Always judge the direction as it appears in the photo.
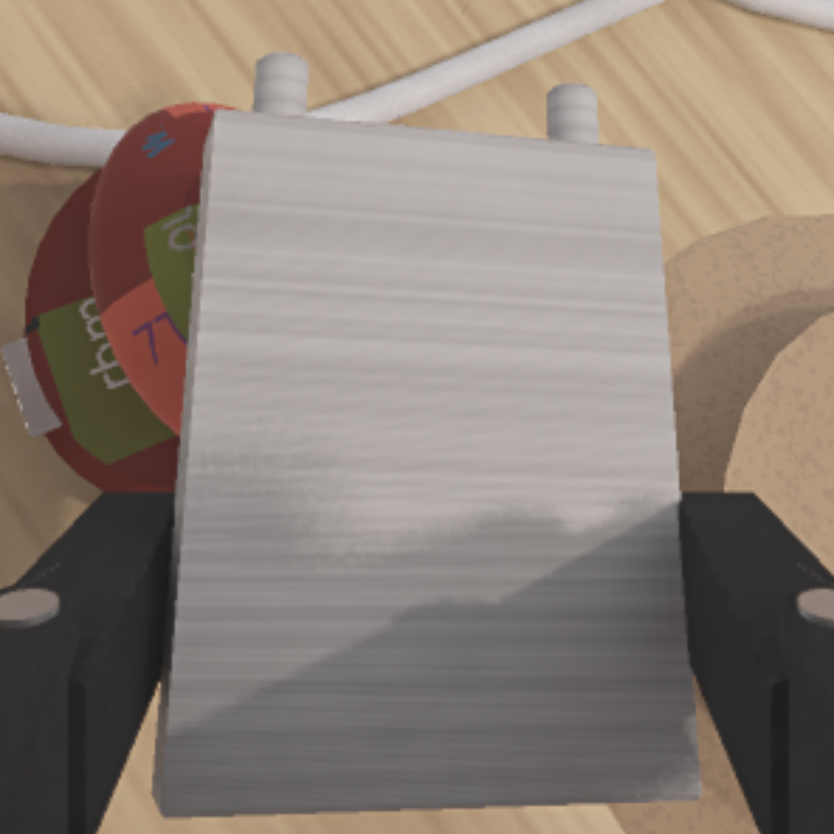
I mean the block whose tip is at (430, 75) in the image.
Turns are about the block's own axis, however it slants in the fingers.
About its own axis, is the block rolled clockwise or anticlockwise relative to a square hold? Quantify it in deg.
15° clockwise

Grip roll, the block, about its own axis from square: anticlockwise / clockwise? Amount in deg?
15° clockwise
